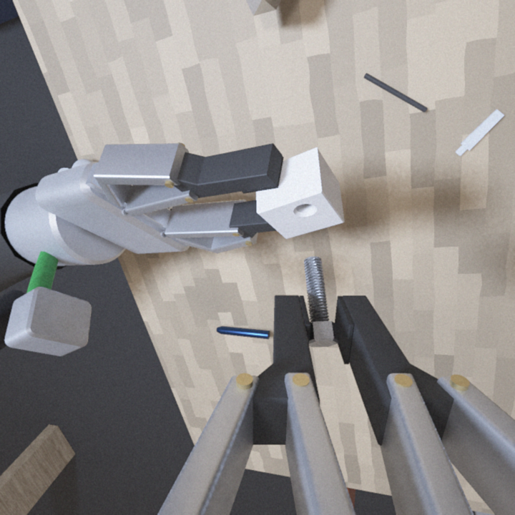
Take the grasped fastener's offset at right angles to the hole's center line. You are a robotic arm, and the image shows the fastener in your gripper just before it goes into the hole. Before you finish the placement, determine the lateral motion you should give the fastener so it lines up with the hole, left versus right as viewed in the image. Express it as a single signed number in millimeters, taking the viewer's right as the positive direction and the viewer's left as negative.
-1.6 mm
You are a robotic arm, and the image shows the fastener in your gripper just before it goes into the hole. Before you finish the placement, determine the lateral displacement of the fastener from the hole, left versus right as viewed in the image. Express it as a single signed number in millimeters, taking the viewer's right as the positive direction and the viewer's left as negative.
+1.6 mm
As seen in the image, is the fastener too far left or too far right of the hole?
Too far right
